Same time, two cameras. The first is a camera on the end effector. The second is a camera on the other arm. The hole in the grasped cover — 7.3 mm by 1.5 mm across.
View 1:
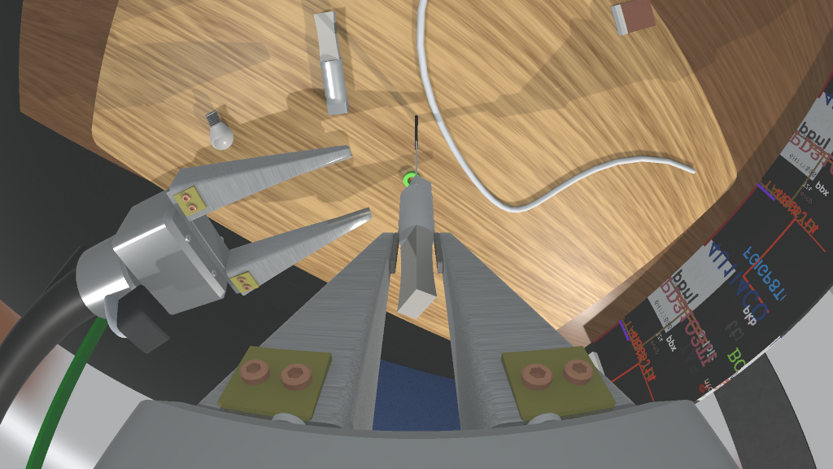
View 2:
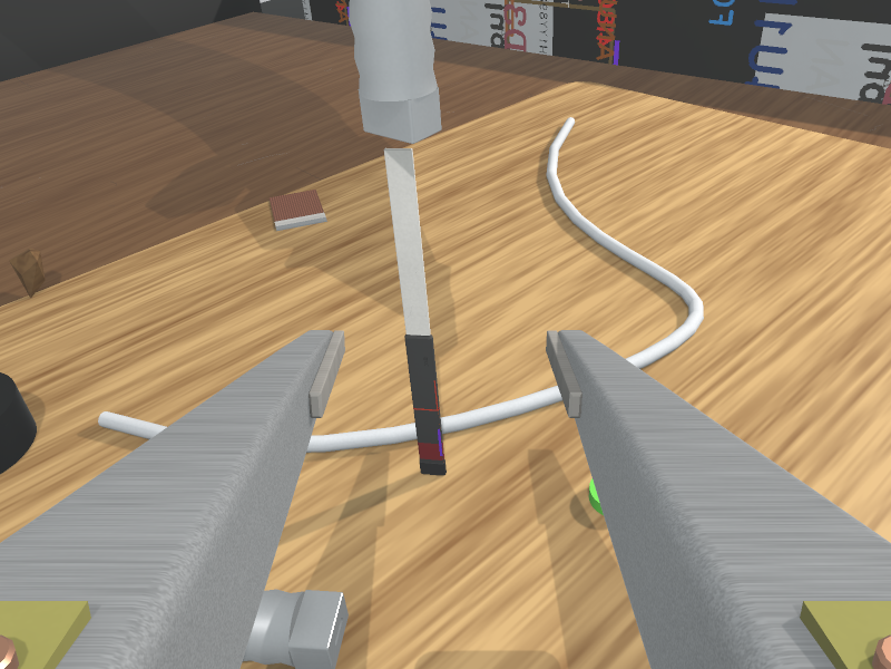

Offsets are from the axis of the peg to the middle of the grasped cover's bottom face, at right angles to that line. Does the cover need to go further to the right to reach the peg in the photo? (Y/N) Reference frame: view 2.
N
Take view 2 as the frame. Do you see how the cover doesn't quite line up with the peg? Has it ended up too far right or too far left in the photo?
It's ended up too far right.
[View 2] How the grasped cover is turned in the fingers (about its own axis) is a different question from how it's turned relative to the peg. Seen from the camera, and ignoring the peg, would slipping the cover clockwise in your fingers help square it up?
No
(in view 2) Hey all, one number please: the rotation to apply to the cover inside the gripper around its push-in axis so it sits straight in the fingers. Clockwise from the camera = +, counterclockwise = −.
-30°
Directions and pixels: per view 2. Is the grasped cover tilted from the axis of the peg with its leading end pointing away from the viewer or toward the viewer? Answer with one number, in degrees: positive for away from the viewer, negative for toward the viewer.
0
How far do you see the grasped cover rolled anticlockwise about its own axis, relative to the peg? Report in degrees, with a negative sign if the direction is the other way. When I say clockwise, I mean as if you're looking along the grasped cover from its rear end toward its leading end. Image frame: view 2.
-30
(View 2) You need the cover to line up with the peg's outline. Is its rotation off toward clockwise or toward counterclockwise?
It's off toward clockwise.
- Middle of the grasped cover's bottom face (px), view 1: [416, 189]
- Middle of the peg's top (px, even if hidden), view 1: [416, 183]
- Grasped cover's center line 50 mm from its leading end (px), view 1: [416, 246]
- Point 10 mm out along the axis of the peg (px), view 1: [416, 192]
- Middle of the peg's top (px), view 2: [398, 148]
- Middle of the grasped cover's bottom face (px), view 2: [402, 131]
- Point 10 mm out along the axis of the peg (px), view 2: [393, 106]
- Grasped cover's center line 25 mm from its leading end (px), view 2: [390, 16]
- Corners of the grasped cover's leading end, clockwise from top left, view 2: [362, 131], [392, 118], [443, 130], [413, 144]
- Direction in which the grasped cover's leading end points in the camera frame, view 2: [0.07, 0.81, 0.58]
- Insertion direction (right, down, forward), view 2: [0.07, 0.81, 0.58]
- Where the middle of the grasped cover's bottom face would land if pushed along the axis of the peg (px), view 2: [404, 148]
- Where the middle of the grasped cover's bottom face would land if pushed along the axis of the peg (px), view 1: [416, 185]
